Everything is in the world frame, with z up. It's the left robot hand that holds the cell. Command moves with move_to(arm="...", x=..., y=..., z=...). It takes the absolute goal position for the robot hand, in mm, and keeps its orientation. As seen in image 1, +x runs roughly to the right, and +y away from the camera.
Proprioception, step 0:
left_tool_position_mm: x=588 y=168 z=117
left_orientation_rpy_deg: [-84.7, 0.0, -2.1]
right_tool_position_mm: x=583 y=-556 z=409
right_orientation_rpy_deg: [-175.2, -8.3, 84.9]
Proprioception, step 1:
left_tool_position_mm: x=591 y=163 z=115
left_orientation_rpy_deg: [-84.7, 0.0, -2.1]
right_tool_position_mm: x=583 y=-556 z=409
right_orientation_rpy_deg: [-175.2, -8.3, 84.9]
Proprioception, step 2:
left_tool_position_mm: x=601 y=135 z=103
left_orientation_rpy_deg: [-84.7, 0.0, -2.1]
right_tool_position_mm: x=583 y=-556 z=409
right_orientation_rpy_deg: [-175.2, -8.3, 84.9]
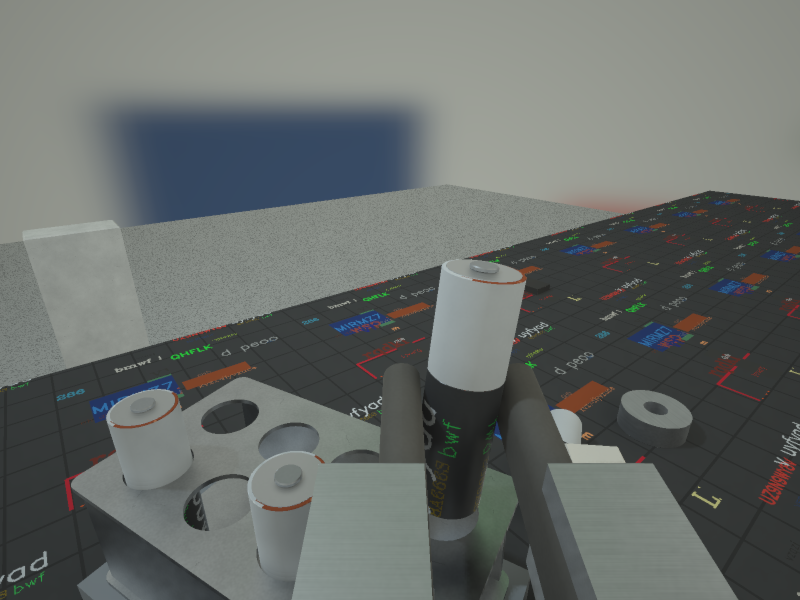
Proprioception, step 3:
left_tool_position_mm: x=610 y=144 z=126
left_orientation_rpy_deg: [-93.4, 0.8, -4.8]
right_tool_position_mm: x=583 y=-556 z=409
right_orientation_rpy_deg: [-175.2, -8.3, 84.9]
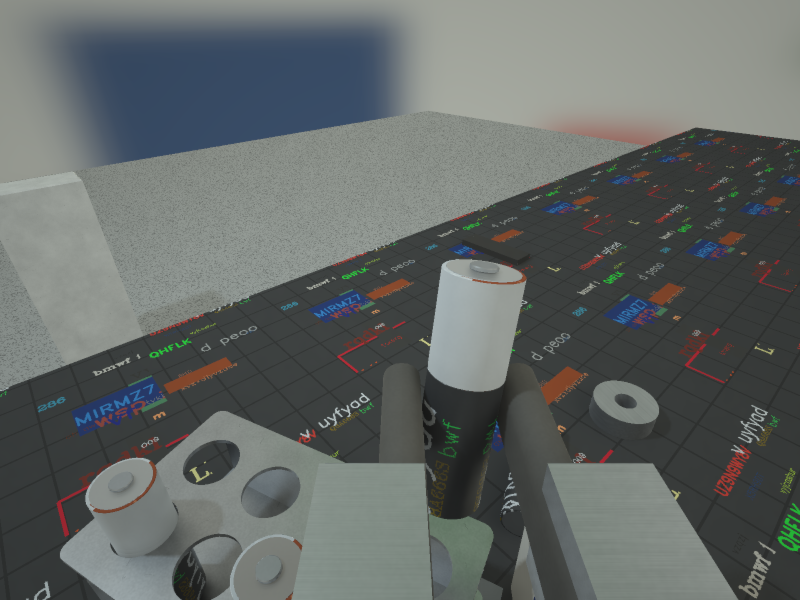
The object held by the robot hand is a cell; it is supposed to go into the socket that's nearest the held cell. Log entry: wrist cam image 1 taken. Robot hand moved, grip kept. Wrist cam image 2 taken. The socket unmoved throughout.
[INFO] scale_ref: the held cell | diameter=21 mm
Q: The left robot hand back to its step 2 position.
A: move_to(arm="left", x=601, y=135, z=103)
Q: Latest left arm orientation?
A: [-93.4, 0.8, -4.8]
